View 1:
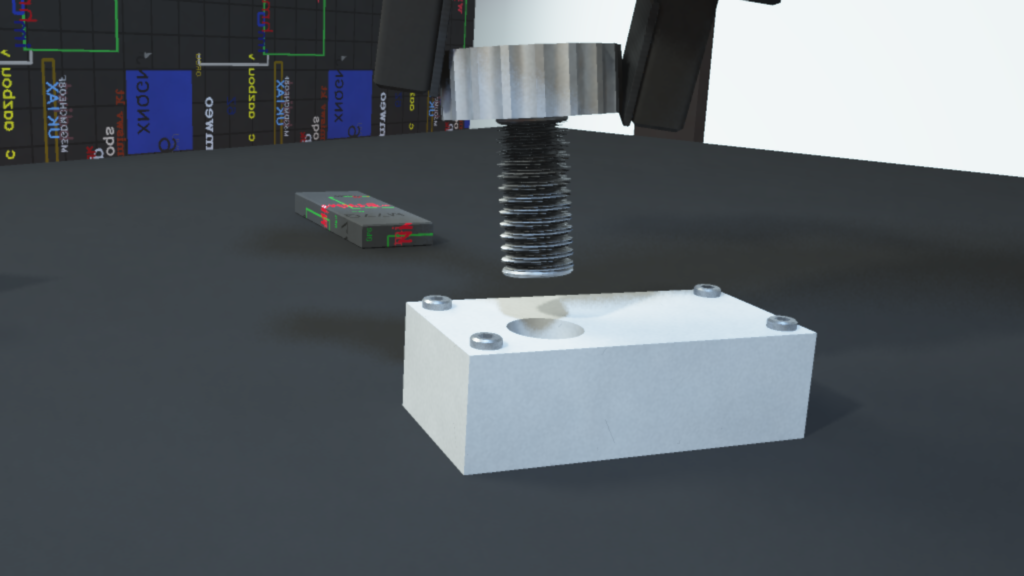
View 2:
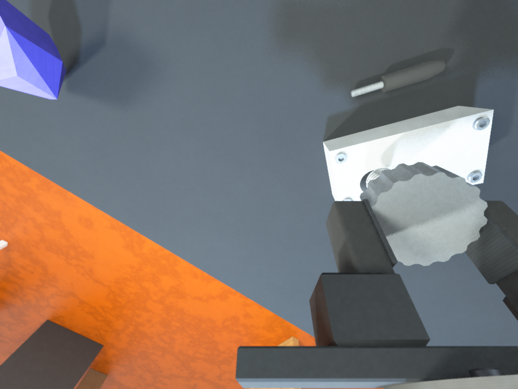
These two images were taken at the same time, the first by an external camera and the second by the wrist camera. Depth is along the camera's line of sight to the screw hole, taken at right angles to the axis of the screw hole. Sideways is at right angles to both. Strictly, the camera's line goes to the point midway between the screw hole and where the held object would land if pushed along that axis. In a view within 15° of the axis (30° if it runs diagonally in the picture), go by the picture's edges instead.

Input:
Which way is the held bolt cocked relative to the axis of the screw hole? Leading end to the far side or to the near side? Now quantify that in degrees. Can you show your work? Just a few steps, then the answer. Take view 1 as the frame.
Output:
If it were straight, the held bolt would be seen about 78° from end-on
It's seen about 81° from end-on
Its back end leans 81 - 78 = 3° to the far side, so its leading end points to the near side
Answer: 3° to the near side
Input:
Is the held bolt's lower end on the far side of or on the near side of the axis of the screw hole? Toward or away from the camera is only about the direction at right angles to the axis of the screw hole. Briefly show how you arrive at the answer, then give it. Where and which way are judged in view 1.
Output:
View 1: leading end at (537, 272), screw hole at (545, 328)
View 2: leading end at (380, 180), screw hole at (374, 182)
Let g be the gap along the axis, d the offset away from view 1's camera, and s the offset to the right in view 1
s ≈ -2.4 mm
In view 1 it looks 11.9 mm out along the axis: 0.96 g + 0.26 d = 11.9
In view 2 it looks 3.2 mm across the axis (right is positive): 0.82 d + 0.57 s = 3.2
Solving: g = 10.9 mm, d = 5.6 mm
Answer: Far side
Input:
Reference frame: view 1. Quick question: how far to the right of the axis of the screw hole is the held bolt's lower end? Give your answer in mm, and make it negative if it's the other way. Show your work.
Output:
Leading end at (537, 272), screw hole at (545, 328)
Gap along the axis ≈ 10.9 mm
Pushed straight in, it lands at (534, 320)
Its miss has a component of 11.0 px left
Scale that way ≈ 4.63 px/mm
Offset = 11.0 / 4.63 = 2.4 mm
Answer: -2.4
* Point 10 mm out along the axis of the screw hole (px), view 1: (548, 282)
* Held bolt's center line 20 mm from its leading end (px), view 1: (534, 180)
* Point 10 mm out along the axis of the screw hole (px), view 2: (380, 189)
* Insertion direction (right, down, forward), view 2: [0.10, -0.45, 0.89]
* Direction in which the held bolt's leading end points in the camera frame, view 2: [0.19, -0.38, 0.91]
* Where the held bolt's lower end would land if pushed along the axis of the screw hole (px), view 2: (373, 173)
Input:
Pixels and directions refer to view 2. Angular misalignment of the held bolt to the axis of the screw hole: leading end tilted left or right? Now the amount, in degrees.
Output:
1° right
